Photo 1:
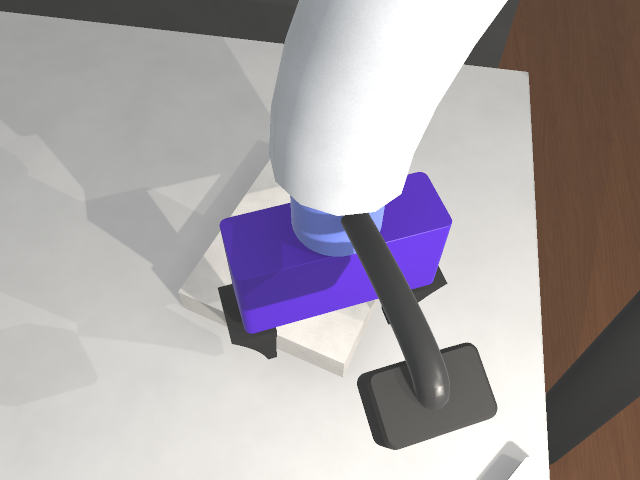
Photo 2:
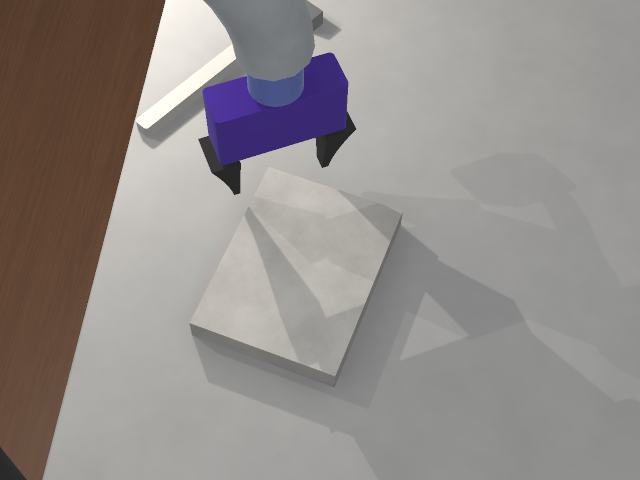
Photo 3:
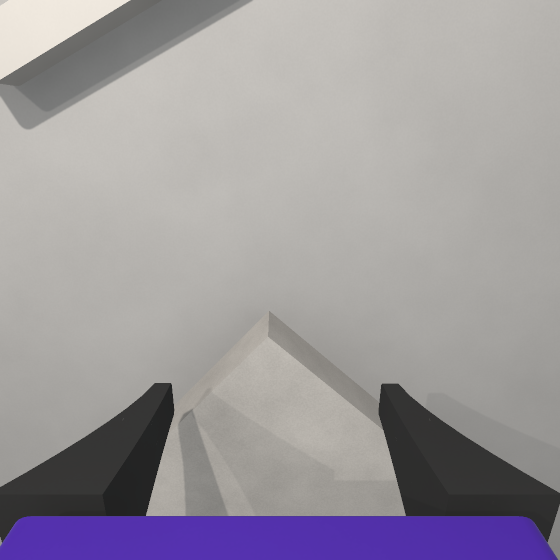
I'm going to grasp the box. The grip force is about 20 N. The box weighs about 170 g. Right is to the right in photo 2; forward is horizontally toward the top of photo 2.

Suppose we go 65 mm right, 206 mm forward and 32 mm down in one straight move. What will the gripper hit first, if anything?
Nothing
